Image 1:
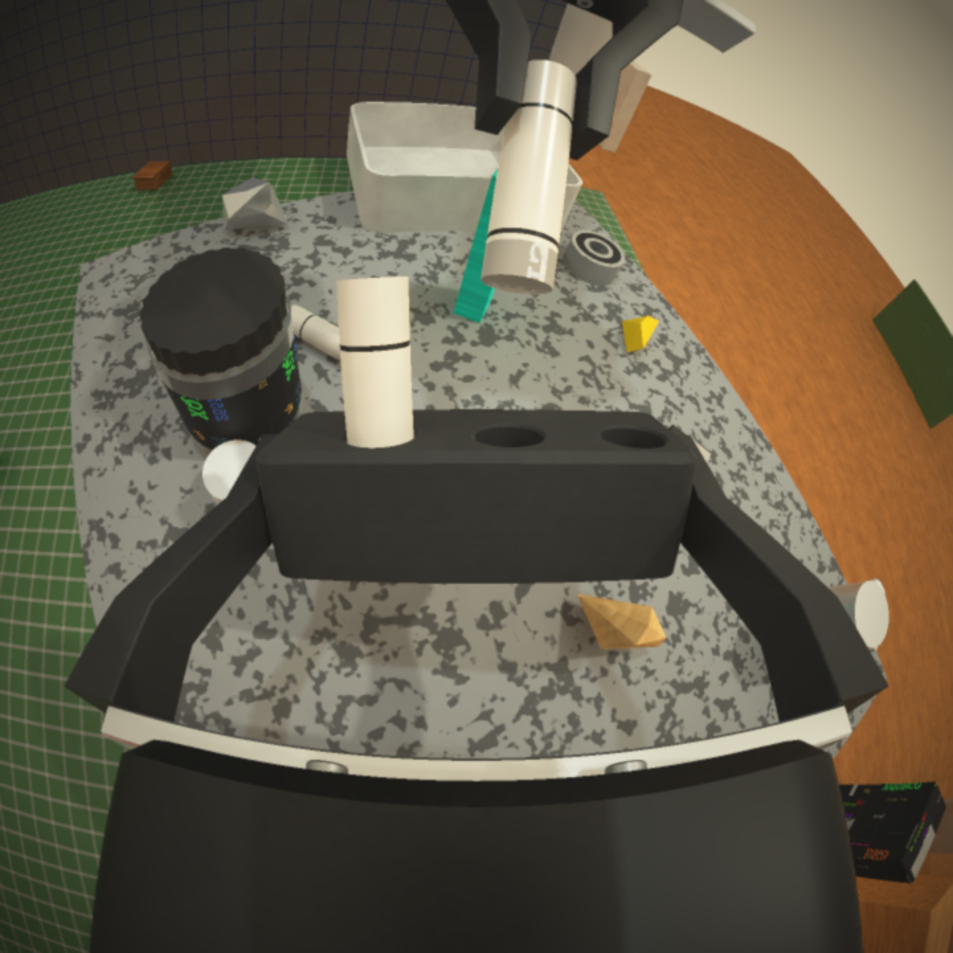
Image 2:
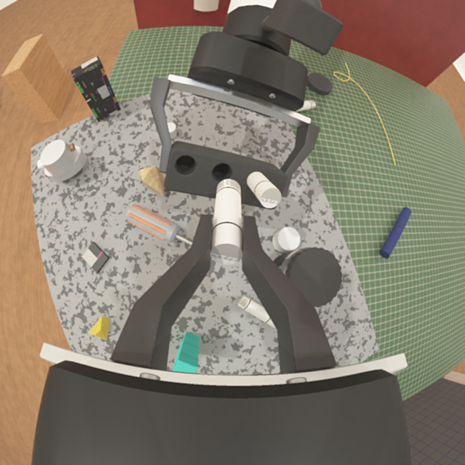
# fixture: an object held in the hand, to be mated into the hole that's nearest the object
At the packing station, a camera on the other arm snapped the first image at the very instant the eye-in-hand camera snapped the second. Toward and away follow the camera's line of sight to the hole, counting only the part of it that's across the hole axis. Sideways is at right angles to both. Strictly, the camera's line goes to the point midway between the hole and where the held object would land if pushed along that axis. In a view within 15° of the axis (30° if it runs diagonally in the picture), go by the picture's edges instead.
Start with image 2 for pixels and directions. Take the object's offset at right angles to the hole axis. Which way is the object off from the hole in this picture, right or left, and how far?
Left, 1.4 mm

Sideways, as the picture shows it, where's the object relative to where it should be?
Too far left

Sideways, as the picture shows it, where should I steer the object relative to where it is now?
Further right

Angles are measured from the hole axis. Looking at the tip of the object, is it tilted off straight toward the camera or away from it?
Toward

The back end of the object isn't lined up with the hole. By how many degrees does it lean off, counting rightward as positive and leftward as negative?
-16°
